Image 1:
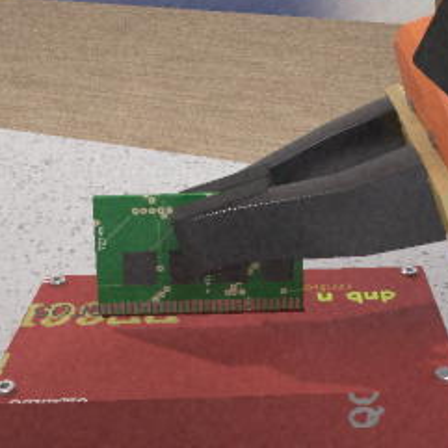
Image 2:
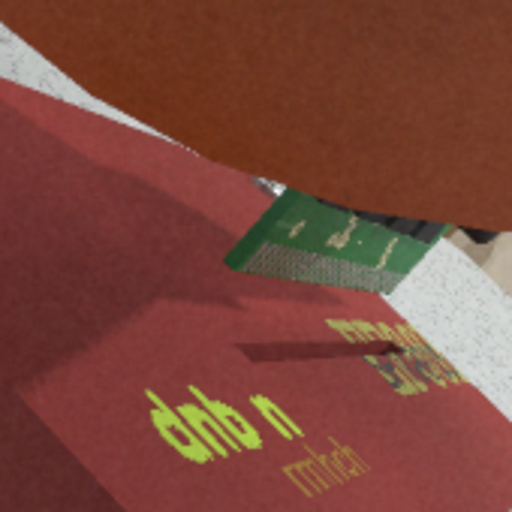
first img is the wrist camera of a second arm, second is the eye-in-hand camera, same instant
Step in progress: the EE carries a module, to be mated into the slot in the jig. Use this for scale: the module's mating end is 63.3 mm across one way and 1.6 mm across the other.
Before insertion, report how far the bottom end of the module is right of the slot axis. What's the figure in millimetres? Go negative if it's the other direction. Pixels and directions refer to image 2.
-6.6
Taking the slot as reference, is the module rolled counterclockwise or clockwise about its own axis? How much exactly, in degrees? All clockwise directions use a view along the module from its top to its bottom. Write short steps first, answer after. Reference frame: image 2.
Across its bottom, its midline runs from [317, 277] to [327, 286]
Matched to the slot, that would run from [317, 277] to [327, 286]
So it's rolled about 0°
Final answer: 0°
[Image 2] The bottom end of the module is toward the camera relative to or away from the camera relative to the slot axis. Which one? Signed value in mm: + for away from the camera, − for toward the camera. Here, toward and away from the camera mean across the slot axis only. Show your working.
Image 2: bottom at [322, 281], slot at [337, 349]
Image 1: bottom at [201, 310], slot at [204, 312]
Let g be the gap along the axis, d the offset away from image 2's camera, and s the offset to the right in image 2
s ≈ -6.6 mm
In image 2 it looks 4.7 mm out along the axis: 0.98 g + 0.19 d = 4.7
In image 1 it looks -0.7 mm across the axis (right is positive): -0.99 d - 0.13 s = -0.7
Solving: g = 4.5 mm, d = 1.6 mm
Final answer: 1.6
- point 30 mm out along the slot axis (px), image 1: [201, 224]
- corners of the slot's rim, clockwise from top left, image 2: [233, 342], [391, 340], [404, 353], [252, 362]
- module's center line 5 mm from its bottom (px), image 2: [350, 250]
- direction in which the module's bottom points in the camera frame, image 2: [-0.67, 0.74, 0.09]
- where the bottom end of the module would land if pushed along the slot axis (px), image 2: [297, 309]
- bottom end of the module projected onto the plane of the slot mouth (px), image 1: [202, 324]
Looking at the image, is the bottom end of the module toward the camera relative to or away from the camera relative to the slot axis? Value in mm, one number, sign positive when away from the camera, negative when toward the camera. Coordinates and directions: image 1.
-6.8
